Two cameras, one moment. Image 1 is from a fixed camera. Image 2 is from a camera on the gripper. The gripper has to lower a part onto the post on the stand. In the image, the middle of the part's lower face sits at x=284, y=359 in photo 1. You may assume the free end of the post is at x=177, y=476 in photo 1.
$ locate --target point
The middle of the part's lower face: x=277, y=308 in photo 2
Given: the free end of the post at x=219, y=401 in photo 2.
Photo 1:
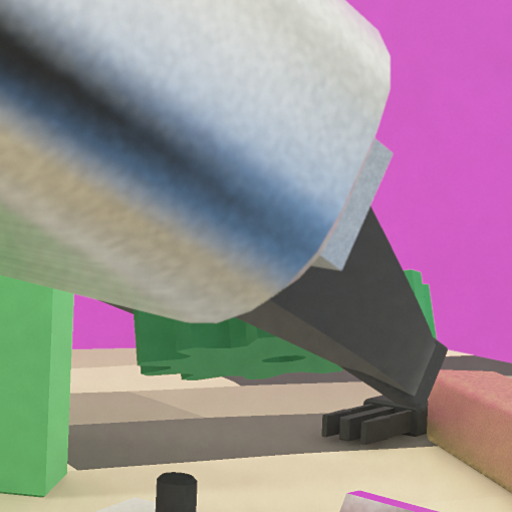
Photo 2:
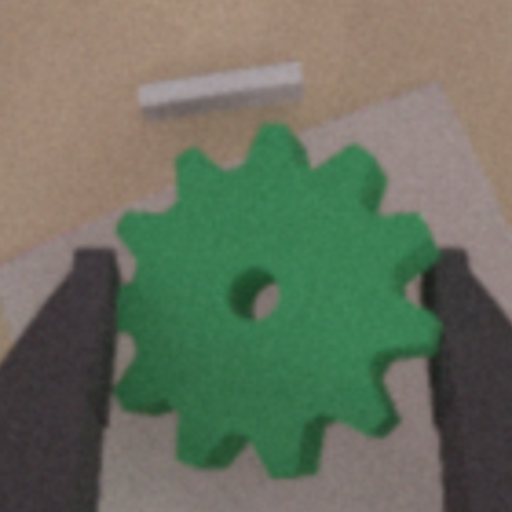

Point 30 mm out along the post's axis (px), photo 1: x=184, y=309
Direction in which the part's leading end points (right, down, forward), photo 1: [0.06, 0.96, -0.27]
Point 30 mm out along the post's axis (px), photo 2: x=199, y=398
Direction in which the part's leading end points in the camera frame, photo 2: [0.31, 0.13, 0.94]
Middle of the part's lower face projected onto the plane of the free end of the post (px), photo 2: x=281, y=323
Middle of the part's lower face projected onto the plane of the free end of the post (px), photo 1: x=278, y=482
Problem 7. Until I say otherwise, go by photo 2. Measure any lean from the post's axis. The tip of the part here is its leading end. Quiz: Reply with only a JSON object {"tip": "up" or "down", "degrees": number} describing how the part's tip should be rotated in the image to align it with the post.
{"tip": "up", "degrees": 4}
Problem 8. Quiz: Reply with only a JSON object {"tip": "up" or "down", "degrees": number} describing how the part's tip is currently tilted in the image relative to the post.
{"tip": "down", "degrees": 4}
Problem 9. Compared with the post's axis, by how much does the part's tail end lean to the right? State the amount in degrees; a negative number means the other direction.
-17
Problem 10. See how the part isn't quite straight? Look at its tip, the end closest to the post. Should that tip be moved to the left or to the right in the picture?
Left
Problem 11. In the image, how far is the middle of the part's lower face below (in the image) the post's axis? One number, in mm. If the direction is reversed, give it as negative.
-14
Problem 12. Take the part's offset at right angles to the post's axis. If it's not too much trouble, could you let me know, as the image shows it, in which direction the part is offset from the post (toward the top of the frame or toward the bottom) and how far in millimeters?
Toward the top of the frame, 14 mm
